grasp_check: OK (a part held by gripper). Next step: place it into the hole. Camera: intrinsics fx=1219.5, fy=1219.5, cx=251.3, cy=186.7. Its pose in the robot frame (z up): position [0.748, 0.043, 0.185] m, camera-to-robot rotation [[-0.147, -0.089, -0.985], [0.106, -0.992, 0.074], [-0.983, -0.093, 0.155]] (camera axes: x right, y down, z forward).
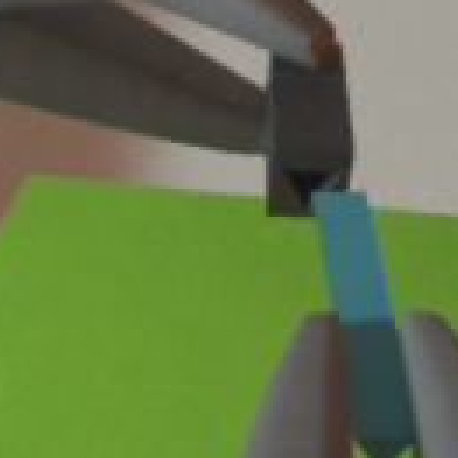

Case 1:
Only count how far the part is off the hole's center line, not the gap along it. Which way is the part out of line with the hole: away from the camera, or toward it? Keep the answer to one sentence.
It is out of line toward the camera.
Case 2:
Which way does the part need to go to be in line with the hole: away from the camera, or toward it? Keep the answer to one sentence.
It needs to go away from the camera.
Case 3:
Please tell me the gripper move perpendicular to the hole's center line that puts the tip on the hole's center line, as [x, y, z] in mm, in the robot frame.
[-0.6, -1.6, 3.6]
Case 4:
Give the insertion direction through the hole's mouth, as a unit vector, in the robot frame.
[-0.72, 0.67, 0.18]
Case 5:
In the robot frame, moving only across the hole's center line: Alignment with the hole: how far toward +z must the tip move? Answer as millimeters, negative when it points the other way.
3.6
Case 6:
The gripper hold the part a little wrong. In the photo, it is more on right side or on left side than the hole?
Right side
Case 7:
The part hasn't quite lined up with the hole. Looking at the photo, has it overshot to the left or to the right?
It has overshot to the right.
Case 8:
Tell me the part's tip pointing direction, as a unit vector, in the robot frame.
[-0.70, 0.67, 0.24]
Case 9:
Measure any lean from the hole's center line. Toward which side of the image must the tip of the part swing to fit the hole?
Right
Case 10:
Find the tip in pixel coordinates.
(337, 202)
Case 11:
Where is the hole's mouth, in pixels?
(309, 184)
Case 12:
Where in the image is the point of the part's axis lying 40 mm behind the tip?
(378, 419)
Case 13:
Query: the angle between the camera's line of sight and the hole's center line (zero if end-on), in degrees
38°
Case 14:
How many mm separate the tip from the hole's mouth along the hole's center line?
6.2 mm
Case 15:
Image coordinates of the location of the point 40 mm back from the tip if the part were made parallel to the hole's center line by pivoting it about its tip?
(358, 418)
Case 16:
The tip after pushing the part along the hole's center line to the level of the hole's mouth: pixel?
(335, 175)
